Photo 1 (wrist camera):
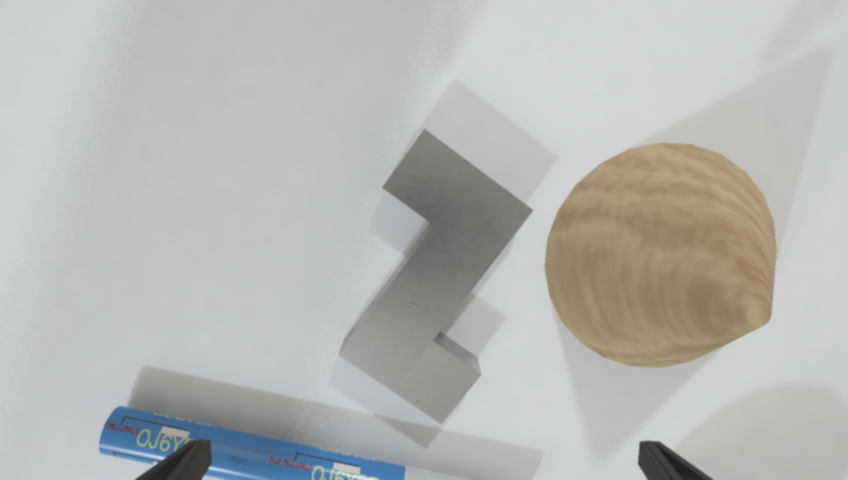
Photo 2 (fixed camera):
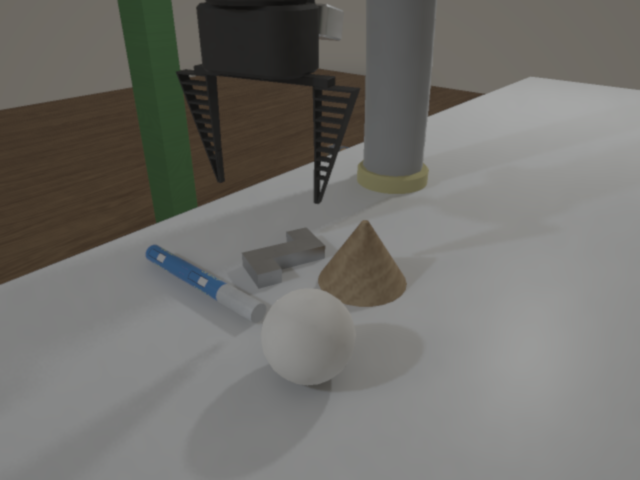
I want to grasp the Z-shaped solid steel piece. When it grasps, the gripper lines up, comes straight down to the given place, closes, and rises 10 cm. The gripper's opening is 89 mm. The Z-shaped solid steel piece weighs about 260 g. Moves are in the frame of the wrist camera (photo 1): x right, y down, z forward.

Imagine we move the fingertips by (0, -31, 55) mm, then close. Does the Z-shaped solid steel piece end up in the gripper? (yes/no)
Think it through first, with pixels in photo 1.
Open fingertips: (279, 284) and (570, 285)
Their height above the table: 17 mm
Way in: clear.
Between the pads: nothing. They close 3 mm short of it.
Answer: no

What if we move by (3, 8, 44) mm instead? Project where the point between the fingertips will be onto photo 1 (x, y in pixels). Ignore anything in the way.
(436, 421)

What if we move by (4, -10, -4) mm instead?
(444, 408)

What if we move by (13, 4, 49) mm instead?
(469, 405)
